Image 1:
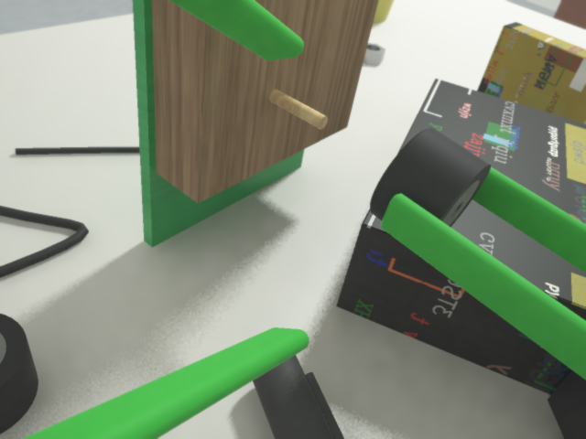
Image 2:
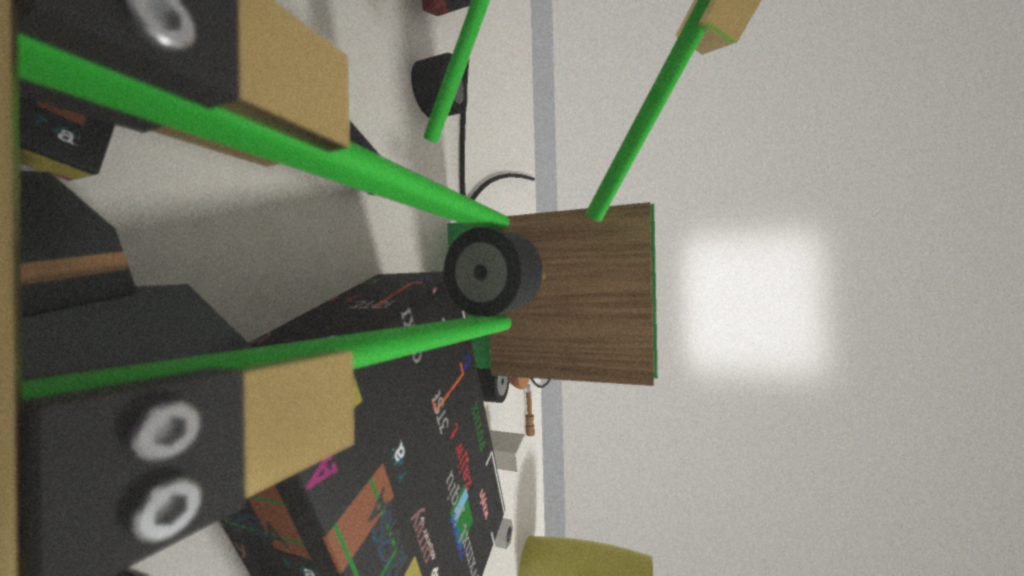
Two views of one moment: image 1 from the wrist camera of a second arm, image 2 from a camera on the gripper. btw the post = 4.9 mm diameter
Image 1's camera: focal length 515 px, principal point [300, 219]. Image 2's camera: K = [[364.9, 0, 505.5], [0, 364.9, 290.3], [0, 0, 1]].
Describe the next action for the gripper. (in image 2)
Tilt the held object's back end 7° toward the viewer, pivoting on its leading end. Shift the held object 2.8 mm toward the bottom of the picture. Then push it straight on.
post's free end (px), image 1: [323, 122]
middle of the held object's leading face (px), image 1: [401, 171]
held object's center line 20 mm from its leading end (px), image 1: [454, 208]
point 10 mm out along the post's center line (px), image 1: [346, 135]
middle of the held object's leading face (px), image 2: [506, 271]
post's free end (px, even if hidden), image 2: [529, 276]
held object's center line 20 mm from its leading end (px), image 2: [481, 272]
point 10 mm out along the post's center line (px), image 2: [523, 277]
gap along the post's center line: 33.9 mm
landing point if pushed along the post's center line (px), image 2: [529, 270]
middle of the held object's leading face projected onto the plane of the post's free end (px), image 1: [318, 124]
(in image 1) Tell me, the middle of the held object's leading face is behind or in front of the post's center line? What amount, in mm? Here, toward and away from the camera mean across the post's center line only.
in front, 2.5 mm
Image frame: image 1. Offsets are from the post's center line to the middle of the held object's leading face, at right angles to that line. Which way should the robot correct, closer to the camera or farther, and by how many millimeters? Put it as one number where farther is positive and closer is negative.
+2.5 mm
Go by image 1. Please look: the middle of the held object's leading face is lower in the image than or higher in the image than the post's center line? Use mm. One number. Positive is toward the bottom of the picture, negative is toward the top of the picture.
1.4
